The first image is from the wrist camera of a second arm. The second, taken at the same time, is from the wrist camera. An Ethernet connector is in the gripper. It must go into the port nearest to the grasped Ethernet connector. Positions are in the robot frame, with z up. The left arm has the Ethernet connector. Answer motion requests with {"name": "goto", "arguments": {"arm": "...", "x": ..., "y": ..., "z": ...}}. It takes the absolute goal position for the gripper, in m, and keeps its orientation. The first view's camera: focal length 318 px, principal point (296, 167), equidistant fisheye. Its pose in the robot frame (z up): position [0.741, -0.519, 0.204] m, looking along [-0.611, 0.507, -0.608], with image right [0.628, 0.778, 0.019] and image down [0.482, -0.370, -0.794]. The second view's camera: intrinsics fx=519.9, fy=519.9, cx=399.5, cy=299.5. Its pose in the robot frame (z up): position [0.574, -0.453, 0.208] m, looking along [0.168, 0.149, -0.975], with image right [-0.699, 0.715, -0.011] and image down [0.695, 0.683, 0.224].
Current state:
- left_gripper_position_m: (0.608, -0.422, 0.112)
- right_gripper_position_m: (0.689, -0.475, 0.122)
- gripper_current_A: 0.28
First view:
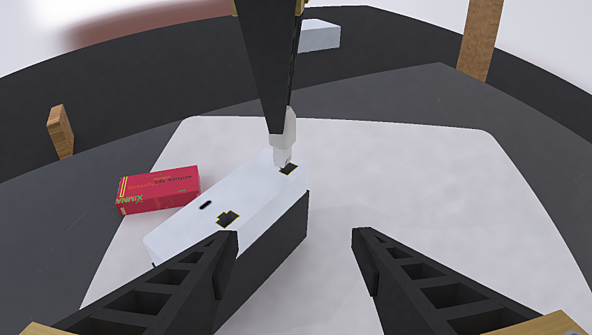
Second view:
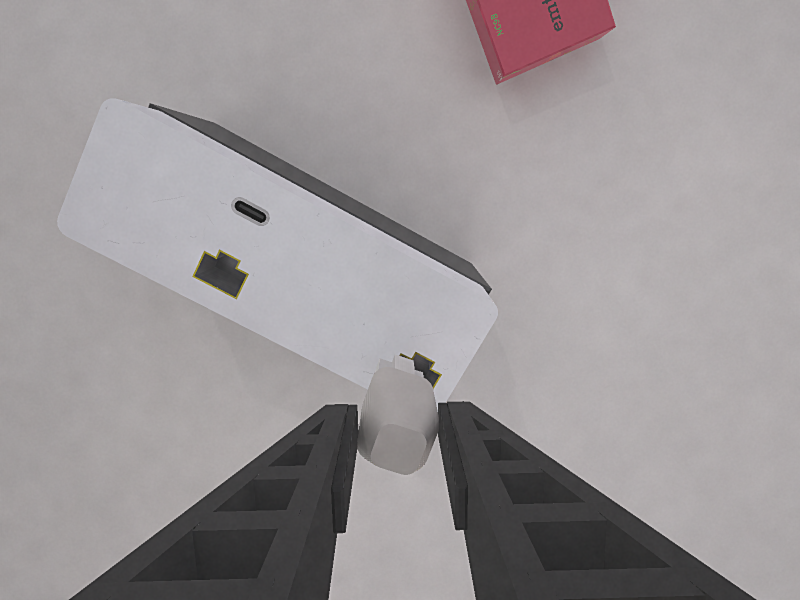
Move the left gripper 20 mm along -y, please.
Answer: {"name": "goto", "arguments": {"arm": "left", "x": 0.608, "y": -0.442, "z": 0.112}}

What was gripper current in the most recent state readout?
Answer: 0.28 A
